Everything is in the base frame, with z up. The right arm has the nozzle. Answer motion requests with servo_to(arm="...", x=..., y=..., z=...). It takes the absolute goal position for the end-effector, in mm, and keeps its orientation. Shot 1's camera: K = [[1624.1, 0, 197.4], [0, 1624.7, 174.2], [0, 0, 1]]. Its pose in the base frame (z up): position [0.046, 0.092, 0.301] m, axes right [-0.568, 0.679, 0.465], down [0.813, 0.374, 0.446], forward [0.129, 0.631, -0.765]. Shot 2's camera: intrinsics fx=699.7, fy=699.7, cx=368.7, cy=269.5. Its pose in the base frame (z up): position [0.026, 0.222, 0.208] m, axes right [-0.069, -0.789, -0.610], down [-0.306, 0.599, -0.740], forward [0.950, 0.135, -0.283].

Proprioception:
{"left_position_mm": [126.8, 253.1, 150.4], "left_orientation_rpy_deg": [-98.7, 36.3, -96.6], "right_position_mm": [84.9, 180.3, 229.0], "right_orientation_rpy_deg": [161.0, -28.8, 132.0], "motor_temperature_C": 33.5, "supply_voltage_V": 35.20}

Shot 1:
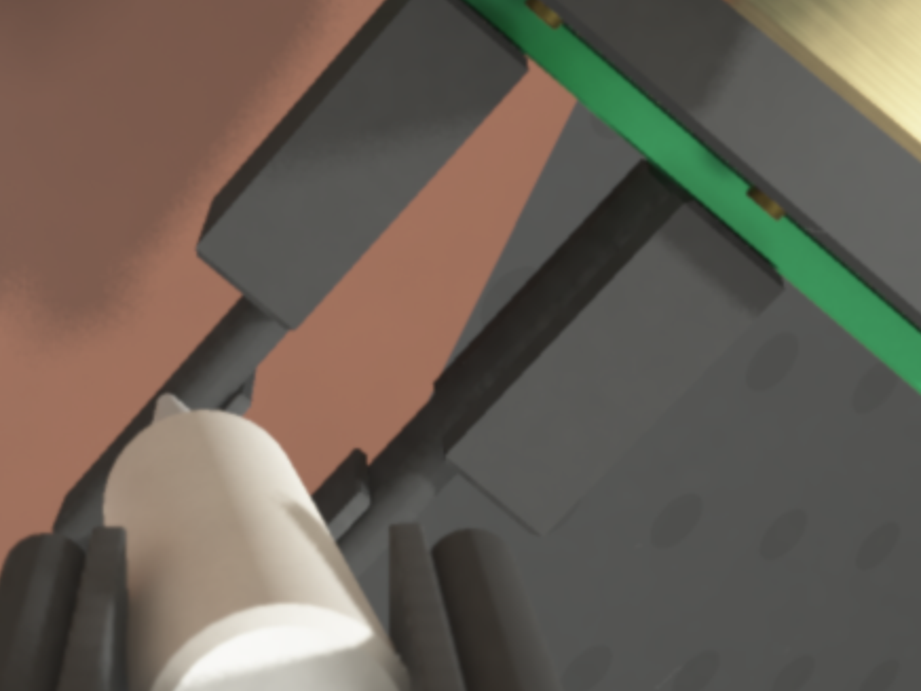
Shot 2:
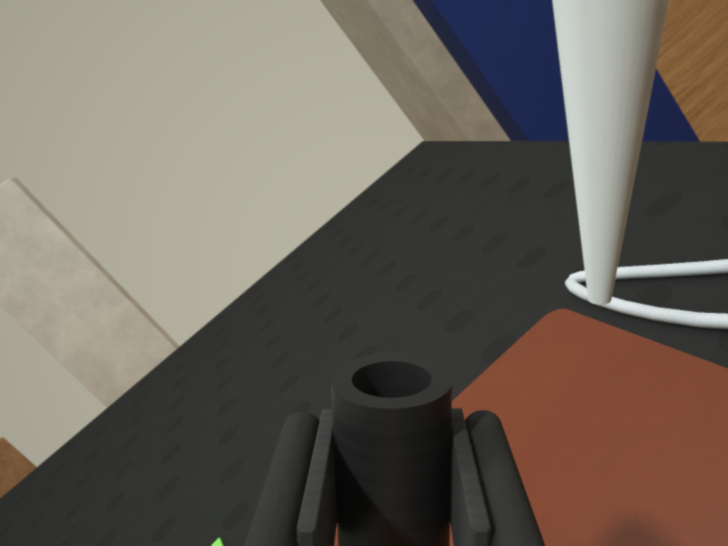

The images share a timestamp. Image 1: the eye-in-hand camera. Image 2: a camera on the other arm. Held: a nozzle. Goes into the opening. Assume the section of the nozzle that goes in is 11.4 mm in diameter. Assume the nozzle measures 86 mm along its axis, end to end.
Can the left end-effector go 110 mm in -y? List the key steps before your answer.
Now at [126.8, 253.1, 150.4]
Move by [0.0, -110.0, 0.0]
x: 126.8 + 0.0 = 126.8
y: 253.1 - 110.0 = 143.1
z: 150.4 + 0.0 = 150.4
So: servo_to(arm="left", x=126.8, y=143.1, z=150.4)

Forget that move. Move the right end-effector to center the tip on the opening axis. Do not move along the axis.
servo_to(arm="right", x=113.1, y=195.6, z=240.3)
